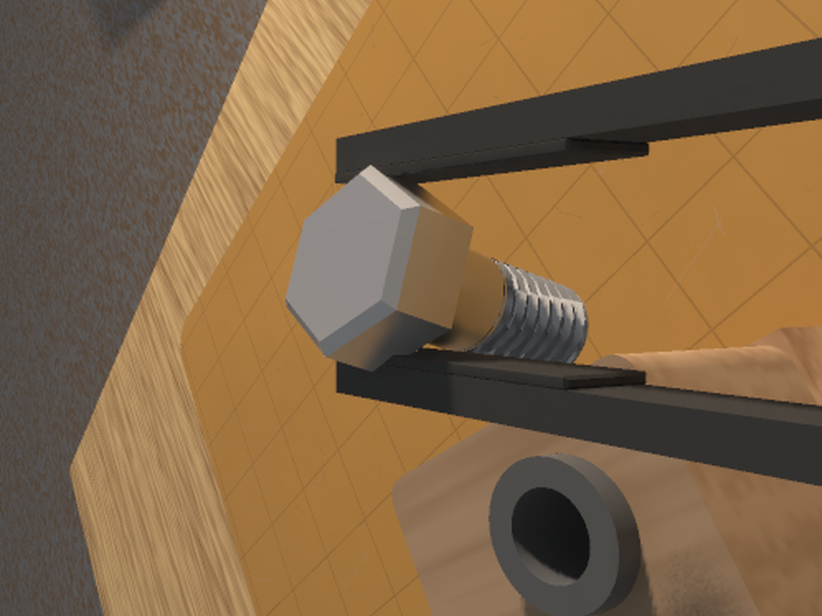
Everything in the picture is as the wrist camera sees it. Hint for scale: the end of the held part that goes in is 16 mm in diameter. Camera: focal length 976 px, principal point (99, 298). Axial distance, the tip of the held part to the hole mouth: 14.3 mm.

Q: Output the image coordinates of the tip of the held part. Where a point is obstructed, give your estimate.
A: (548, 333)
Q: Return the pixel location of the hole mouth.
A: (549, 536)
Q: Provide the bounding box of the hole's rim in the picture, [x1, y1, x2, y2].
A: [511, 487, 590, 585]
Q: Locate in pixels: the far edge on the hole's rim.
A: (512, 535)
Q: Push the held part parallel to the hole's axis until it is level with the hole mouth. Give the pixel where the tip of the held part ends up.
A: (611, 330)
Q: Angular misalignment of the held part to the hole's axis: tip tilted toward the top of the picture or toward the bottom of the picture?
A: Down
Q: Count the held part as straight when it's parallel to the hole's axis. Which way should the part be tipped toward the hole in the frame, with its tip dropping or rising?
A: rising
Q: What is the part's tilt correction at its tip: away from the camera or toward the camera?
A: The tip needs 4° toward the camera.
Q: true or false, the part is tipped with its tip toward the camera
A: false
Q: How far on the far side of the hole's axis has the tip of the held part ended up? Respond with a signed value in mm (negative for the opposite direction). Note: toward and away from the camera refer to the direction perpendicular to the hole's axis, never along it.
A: -21
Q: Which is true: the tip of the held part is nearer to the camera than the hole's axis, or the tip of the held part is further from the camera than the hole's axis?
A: Nearer
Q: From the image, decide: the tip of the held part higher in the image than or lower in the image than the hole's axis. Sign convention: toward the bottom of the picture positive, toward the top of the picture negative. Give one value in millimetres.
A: -33
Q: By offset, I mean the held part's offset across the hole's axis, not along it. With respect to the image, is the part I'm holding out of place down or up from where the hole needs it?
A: up
